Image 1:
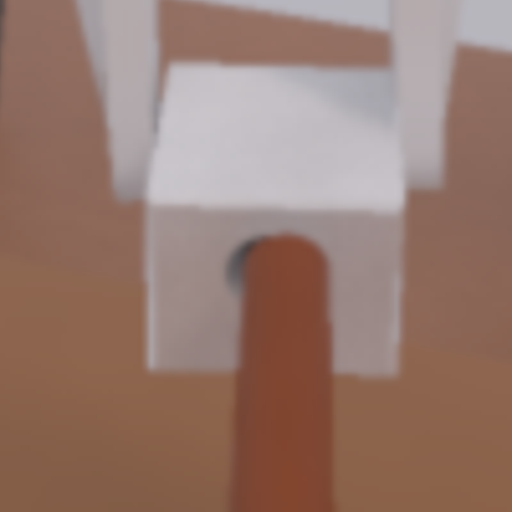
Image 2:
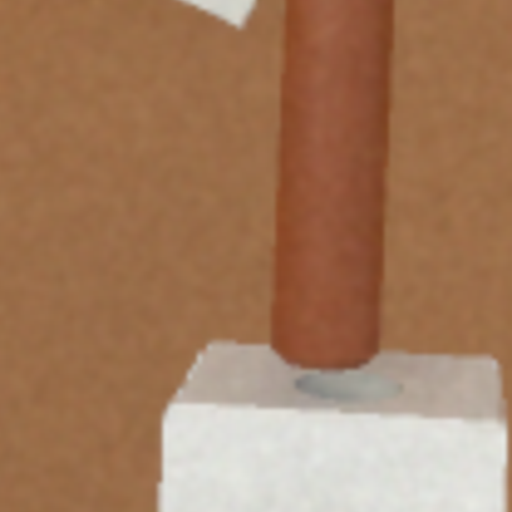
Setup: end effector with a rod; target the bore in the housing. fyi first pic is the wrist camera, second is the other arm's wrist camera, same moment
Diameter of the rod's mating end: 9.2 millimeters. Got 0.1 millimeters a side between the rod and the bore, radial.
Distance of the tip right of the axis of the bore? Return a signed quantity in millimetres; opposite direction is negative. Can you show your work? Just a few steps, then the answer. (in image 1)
Tip at (287, 266), bore at (268, 274)
Gap along the axis ≈ 2.8 mm
Pushed straight in, it lands at (287, 252)
Its miss has a component of 18.4 px right
Scale that way ≈ 9.27 px/mm
Offset = 18.4 / 9.27 = 2.0 mm
Answer: 2.0

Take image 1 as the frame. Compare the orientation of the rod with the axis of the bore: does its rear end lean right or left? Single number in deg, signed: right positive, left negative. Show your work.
Tip at (287, 266)
30 mm back along its center line: (282, 450)
If it were straight, that would be at (282, 447)
The difference has a component of 0.3 px left
At about 11.08 px/mm, that's 0.3 / 11.08 = 0.0 mm
Its rear end leans asin(0.0 / 30) = 0° that way
Answer: 0
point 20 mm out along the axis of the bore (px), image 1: (263, 386)
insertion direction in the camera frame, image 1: [0.03, -0.35, 0.94]
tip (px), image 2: (324, 360)
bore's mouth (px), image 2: (349, 385)
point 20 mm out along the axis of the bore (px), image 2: (358, 152)
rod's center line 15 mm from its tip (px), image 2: (332, 181)
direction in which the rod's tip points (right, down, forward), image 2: [-0.04, 1.00, 0.00]
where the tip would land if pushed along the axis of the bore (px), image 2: (323, 393)

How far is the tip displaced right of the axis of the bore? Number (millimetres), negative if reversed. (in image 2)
-2.2
